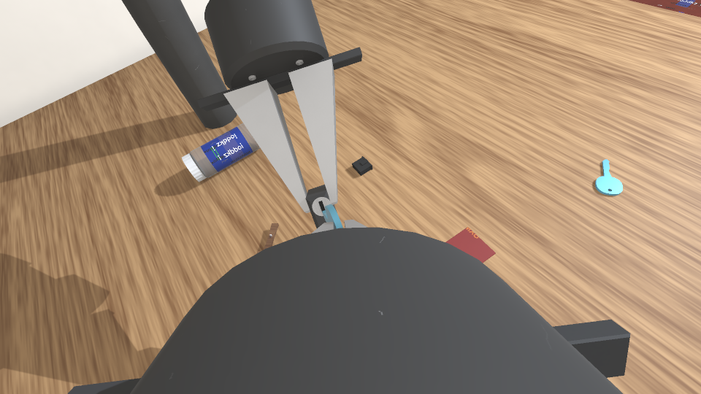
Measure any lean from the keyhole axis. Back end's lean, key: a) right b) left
a

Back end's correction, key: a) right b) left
b

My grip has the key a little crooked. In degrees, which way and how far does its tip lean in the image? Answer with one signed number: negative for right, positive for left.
10°

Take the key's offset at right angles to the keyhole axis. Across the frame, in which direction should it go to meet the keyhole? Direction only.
left

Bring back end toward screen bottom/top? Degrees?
Toward screen bottom, 5°

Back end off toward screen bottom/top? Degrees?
Toward screen top, 5°

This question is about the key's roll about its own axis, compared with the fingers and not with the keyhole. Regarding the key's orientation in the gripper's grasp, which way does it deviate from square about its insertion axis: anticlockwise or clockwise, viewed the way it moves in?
Anticlockwise
